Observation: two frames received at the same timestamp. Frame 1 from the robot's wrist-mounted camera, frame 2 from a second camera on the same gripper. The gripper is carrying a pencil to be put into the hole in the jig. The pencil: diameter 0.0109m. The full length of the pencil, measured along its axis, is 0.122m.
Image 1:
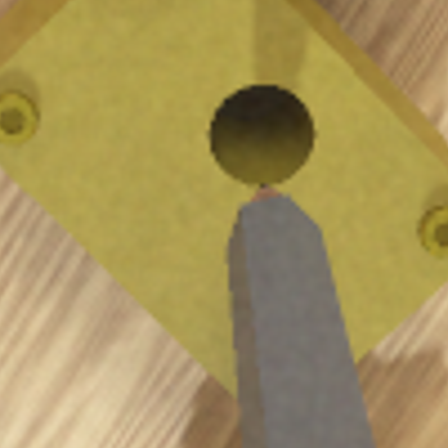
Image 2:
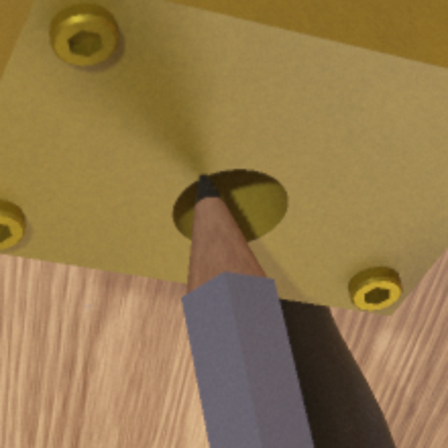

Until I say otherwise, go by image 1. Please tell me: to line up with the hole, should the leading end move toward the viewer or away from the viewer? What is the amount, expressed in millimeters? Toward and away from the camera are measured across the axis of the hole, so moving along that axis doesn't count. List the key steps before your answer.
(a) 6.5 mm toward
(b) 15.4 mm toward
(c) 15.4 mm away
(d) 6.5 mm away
Image 1: leading end at (265, 188), hole at (262, 135)
Image 2: leading end at (203, 177), hole at (230, 209)
Let g be the gap along the axis, d the offset away from image 1's camera, and s the offset to the right in image 1
s ≈ -1.3 mm
In image 1 it looks 6.3 mm out along the axis: 0.29 g + 0.96 d + 0.01 s = 6.3
In image 2 it looks -3.9 mm out along the axis: 0.77 g - 0.55 d + 0.32 s = -3.9
Solving: g = 0.1 mm, d = 6.5 mm
Answer: a
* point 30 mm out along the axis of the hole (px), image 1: (284, 217)
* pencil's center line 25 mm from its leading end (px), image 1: (277, 263)
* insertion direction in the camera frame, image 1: [-0.03, -0.17, 0.98]
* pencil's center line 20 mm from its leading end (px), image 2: (234, 324)
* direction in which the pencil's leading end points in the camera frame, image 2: [-0.16, -0.81, 0.56]
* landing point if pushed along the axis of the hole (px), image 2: (203, 176)
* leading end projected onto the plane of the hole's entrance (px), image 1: (265, 187)
